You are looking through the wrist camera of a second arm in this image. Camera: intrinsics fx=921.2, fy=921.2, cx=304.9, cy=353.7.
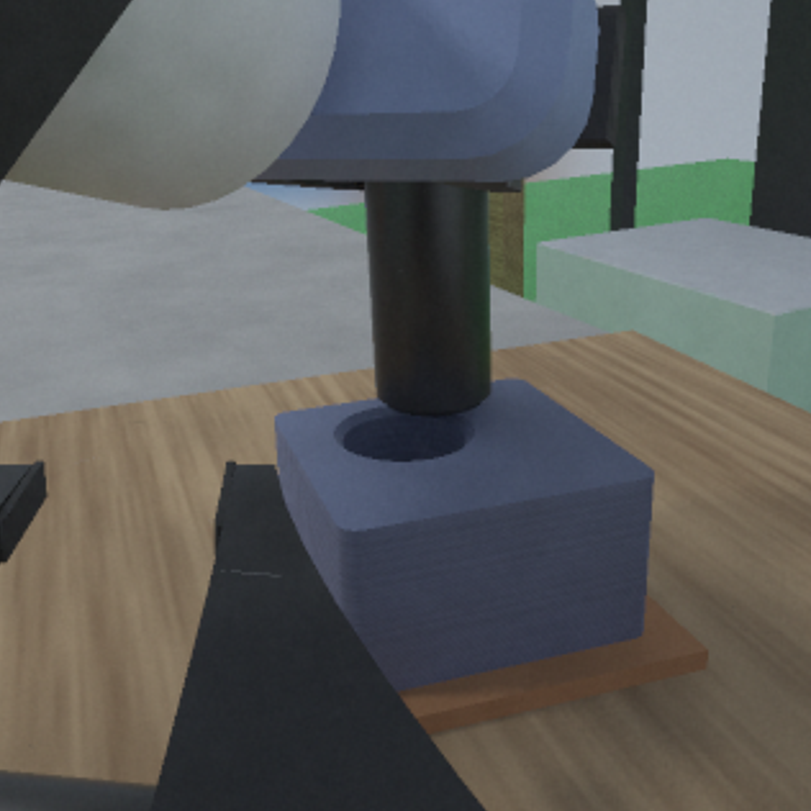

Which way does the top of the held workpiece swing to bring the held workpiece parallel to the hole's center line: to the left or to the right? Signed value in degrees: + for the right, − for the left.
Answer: 1

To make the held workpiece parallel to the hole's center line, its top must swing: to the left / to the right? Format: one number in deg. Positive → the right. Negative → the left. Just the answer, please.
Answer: 1

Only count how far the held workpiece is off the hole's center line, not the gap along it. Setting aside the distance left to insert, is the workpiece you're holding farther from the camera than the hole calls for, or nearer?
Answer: Farther

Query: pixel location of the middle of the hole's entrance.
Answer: (403, 431)

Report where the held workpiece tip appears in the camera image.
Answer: (433, 397)

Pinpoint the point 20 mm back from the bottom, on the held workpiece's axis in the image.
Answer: (430, 318)

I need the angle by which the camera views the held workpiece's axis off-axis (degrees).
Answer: 69°

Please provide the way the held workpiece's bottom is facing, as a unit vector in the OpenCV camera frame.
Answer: [0.08, 0.95, 0.31]

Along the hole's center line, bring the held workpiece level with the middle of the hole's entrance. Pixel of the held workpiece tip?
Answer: (433, 404)

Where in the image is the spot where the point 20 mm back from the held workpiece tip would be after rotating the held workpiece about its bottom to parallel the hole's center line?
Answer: (432, 318)
